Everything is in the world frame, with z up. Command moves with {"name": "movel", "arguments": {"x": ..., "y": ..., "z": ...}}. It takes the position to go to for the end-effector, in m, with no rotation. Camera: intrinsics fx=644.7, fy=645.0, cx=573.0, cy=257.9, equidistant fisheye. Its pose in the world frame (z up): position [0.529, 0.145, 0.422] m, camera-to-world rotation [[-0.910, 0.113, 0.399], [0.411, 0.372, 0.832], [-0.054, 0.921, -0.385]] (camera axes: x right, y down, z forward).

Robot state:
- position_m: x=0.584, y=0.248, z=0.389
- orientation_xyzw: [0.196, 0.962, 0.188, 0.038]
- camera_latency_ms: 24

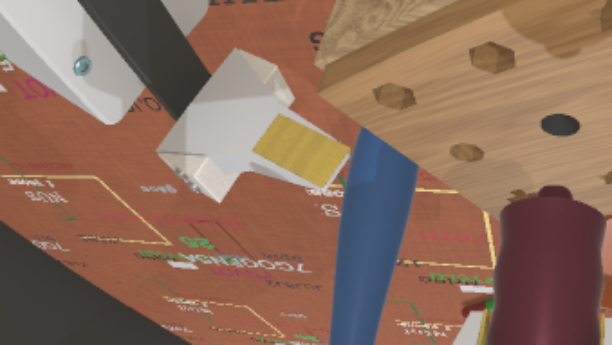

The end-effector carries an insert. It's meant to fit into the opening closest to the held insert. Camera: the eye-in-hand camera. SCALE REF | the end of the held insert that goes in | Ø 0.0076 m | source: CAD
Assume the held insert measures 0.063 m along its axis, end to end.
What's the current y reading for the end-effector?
0.248 m
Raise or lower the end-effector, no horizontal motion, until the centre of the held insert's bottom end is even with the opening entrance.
{"name": "movel", "arguments": {"x": 0.584, "y": 0.248, "z": 0.373}}
